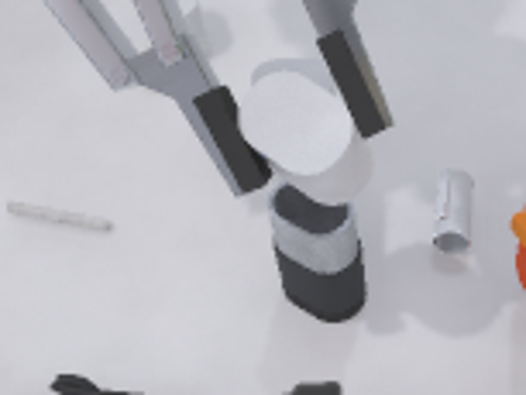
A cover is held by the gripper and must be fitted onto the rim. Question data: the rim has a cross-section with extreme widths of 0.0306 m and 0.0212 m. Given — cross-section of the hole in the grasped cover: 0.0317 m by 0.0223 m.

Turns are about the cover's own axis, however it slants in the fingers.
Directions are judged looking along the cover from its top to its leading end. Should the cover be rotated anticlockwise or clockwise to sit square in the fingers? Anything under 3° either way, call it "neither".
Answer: clockwise
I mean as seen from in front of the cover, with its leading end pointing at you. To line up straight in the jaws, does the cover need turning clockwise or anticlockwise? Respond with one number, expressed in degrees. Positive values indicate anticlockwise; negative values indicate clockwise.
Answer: 30.0
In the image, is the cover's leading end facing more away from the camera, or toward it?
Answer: away
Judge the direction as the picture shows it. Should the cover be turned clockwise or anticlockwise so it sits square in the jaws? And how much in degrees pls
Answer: clockwise, 30.0°
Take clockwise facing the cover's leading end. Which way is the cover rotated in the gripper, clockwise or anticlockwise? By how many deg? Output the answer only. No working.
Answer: clockwise, 30.0°
